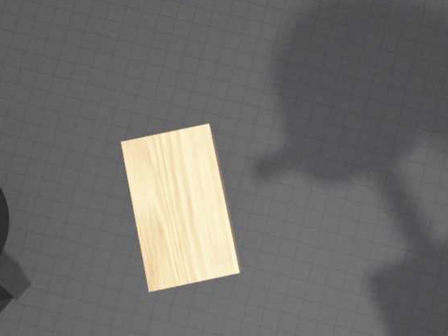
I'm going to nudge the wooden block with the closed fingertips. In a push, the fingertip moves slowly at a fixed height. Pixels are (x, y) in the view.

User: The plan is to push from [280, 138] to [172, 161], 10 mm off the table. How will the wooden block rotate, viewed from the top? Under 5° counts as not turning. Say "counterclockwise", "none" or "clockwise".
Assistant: counterclockwise
